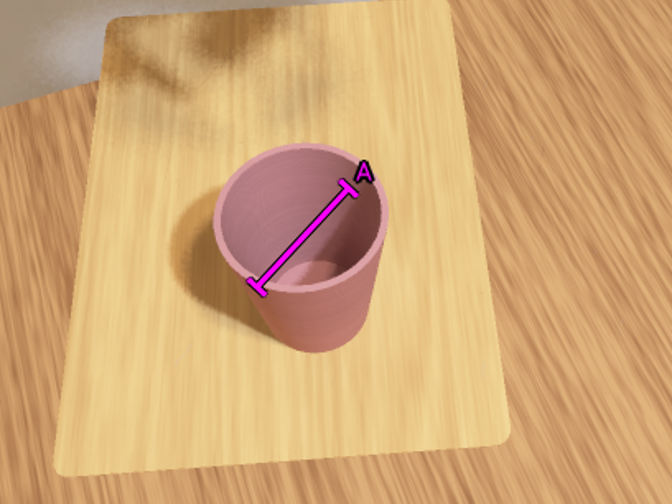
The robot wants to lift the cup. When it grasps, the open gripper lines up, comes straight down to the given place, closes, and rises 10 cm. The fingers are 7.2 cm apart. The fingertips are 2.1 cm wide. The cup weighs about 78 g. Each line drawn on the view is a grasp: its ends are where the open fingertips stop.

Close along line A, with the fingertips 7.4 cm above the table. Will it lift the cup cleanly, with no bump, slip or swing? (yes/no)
no
